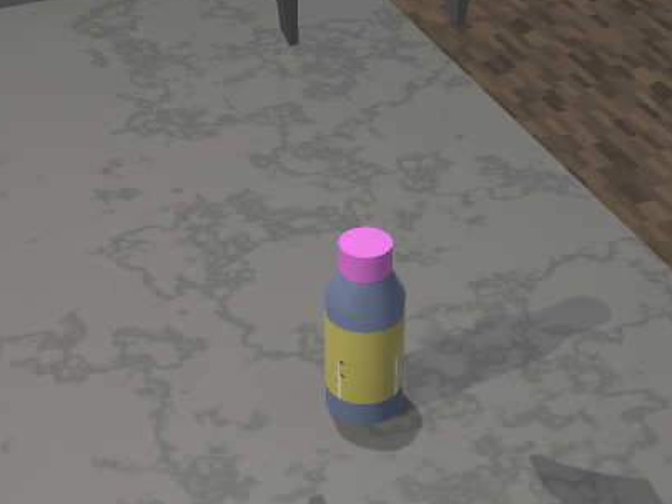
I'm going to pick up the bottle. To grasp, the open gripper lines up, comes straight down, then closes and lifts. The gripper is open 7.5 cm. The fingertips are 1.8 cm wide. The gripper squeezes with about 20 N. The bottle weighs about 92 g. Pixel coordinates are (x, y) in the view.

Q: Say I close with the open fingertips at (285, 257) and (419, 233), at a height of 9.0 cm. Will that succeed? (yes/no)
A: no
